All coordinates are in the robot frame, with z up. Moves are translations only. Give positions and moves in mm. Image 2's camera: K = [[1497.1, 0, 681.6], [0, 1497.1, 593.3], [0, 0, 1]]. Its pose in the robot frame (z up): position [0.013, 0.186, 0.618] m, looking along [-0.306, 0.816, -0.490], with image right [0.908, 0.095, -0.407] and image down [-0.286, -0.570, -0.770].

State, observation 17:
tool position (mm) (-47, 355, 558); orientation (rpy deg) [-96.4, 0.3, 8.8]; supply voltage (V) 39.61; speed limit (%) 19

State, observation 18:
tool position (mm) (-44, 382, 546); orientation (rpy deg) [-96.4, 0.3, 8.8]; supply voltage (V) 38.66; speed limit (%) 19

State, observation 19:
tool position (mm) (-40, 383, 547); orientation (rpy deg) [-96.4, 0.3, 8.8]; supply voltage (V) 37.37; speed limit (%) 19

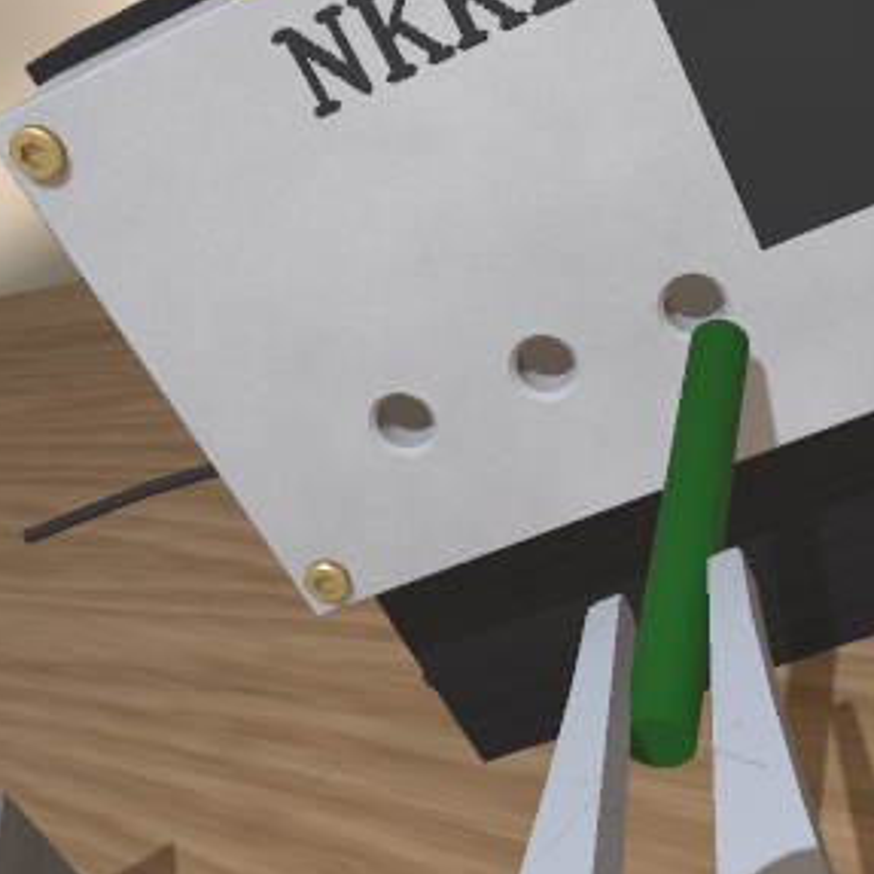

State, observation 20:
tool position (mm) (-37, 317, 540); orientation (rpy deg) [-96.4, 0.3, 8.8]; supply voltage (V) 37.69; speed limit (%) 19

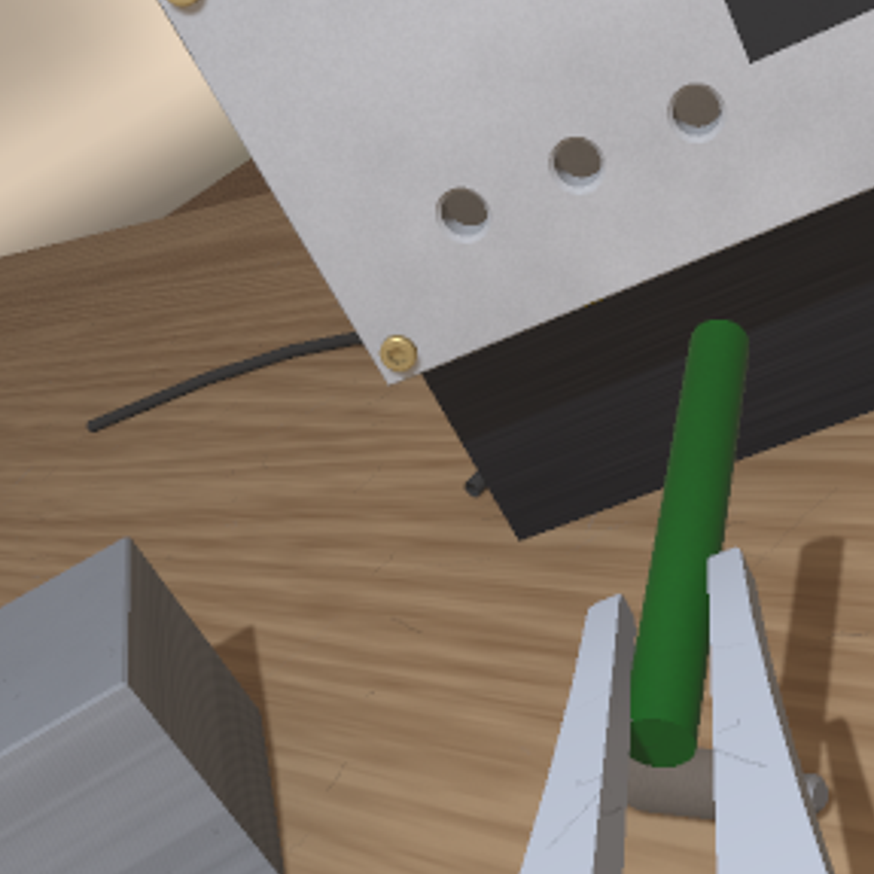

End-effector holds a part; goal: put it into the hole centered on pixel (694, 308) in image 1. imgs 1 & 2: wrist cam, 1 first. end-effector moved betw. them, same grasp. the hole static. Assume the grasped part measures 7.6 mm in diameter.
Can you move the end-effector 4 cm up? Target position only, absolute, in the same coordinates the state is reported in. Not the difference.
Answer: (-37, 317, 580)
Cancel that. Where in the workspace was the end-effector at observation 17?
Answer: (-47, 355, 558)
